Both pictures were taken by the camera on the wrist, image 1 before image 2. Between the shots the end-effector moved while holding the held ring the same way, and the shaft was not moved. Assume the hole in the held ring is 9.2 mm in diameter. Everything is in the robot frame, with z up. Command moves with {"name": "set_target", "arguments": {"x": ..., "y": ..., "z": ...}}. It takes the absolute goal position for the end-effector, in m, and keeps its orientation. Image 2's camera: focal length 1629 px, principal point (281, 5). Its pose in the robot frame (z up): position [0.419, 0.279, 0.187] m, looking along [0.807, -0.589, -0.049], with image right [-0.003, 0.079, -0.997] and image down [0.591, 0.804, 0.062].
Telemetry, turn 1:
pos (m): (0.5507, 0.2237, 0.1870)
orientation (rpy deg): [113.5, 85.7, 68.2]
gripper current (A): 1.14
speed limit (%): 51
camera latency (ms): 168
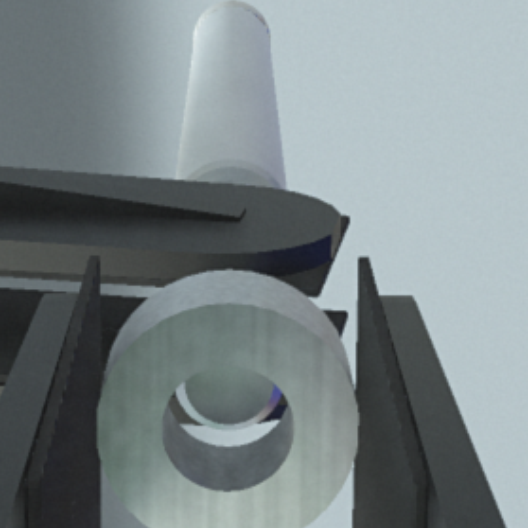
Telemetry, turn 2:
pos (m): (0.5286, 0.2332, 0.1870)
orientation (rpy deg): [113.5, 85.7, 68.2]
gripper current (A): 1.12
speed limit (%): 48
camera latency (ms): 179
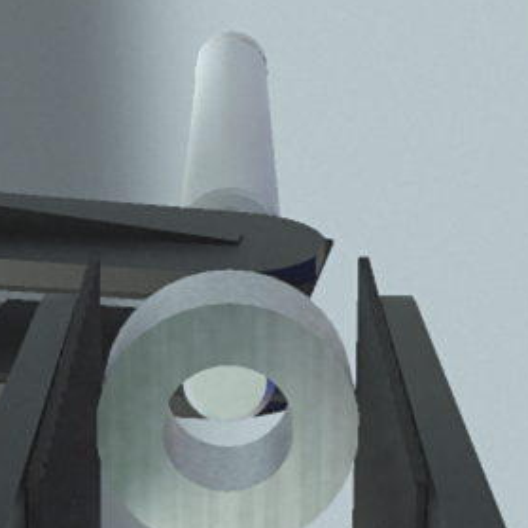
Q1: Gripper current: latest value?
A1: 1.12 A
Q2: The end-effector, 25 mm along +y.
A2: {"name": "set_target", "arguments": {"x": 0.5286, "y": 0.2582, "z": 0.1870}}
